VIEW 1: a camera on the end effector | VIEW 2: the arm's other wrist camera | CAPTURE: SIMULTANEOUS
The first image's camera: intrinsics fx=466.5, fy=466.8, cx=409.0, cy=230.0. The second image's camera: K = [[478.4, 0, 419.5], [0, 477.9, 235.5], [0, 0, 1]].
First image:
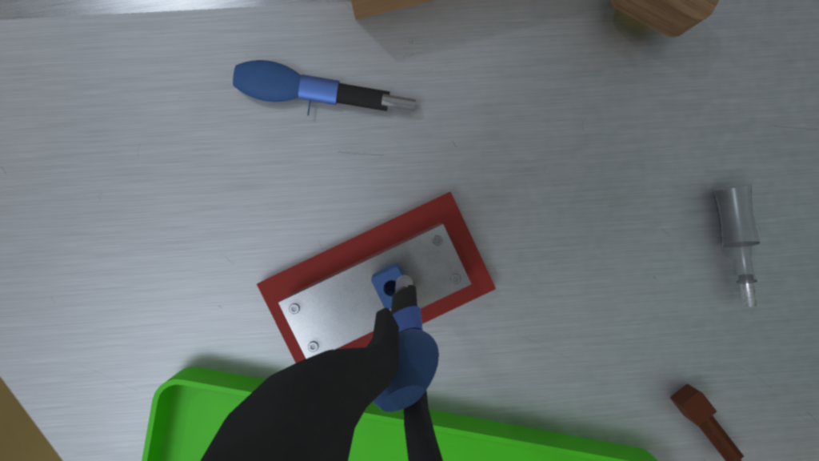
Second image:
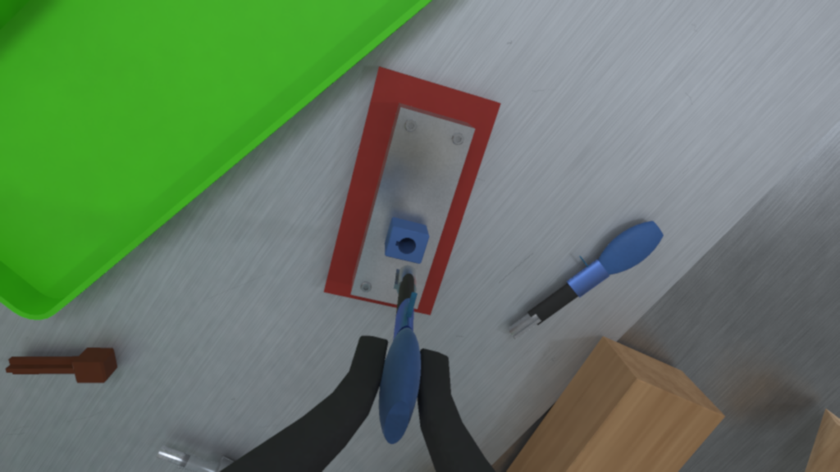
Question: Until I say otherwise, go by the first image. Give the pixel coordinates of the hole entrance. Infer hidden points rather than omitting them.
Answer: [391, 288]
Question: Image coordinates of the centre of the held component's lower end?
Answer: [404, 283]
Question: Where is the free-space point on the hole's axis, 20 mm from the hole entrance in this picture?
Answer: [390, 297]
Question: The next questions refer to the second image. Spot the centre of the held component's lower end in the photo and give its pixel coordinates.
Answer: [407, 273]
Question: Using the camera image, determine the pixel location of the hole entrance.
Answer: [407, 245]
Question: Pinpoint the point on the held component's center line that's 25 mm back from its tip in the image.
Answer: [405, 299]
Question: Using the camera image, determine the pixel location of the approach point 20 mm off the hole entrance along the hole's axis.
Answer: [410, 266]
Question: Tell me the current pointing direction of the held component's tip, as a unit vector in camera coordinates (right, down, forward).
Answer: [0.00, -0.26, 0.97]
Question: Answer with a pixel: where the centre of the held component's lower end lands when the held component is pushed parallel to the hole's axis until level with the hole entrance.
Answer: [406, 261]
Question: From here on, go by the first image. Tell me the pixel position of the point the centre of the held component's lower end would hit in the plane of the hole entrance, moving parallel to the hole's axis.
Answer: [404, 278]
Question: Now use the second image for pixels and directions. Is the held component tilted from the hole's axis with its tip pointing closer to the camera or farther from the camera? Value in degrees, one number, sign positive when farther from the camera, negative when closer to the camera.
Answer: 6.0
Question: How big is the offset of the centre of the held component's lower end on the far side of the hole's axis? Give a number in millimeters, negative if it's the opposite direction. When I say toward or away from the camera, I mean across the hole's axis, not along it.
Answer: 6.6
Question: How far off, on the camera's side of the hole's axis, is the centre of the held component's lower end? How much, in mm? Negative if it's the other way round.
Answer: -6.6
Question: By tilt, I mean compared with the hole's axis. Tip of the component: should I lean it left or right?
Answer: Left.
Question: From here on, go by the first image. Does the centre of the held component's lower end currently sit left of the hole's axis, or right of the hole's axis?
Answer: right
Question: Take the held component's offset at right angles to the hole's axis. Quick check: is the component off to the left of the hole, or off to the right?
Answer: It's off to the right.
